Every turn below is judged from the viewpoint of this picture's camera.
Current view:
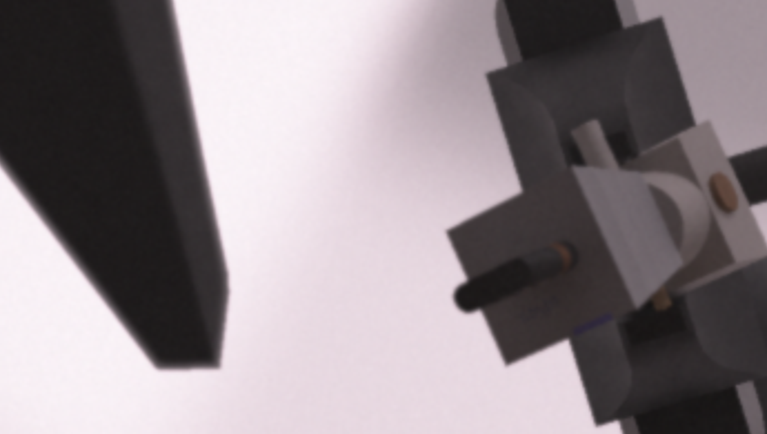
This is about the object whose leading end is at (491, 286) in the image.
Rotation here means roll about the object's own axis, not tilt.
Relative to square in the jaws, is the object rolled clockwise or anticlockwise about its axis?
Anticlockwise
